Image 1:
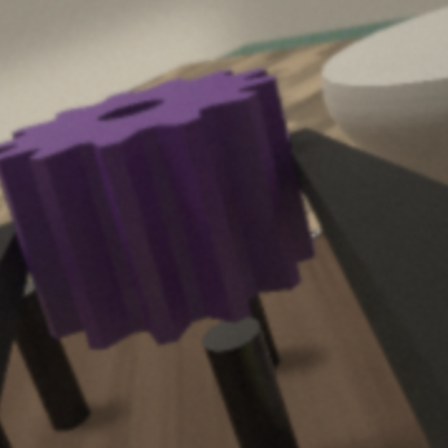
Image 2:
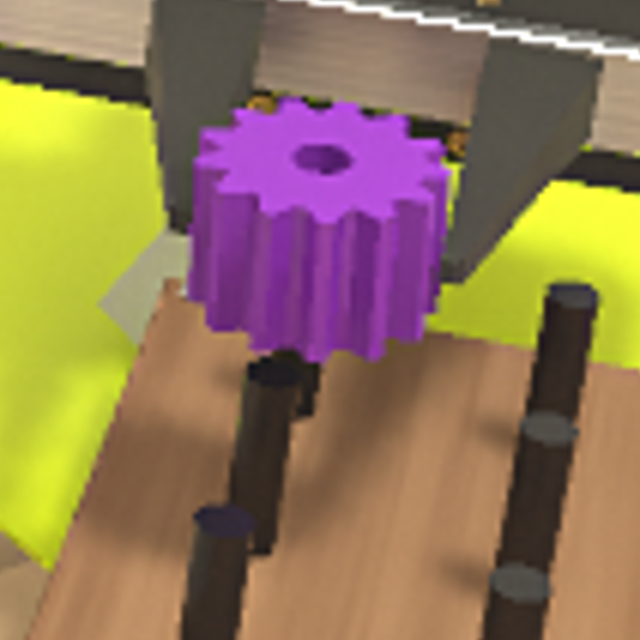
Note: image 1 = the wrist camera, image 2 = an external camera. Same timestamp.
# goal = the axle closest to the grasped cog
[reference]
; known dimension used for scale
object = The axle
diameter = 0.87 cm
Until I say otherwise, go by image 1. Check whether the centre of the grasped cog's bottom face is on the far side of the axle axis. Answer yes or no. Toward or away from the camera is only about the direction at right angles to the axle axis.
no
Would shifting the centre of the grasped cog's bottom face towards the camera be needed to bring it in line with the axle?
no
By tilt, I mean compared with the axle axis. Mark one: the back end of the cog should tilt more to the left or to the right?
left
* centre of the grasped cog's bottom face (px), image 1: (178, 276)
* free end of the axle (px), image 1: (230, 333)
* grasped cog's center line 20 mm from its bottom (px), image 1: (138, 137)
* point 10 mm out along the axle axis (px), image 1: (209, 272)
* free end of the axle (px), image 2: (272, 372)
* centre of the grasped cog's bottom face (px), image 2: (312, 296)
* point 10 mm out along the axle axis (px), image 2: (280, 316)
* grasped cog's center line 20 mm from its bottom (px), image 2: (321, 180)
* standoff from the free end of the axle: 12.3 mm
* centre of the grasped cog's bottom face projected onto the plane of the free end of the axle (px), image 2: (301, 365)
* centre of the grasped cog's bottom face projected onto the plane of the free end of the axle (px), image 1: (205, 353)
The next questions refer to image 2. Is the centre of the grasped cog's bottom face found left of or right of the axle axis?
right
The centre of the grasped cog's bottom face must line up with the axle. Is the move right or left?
left
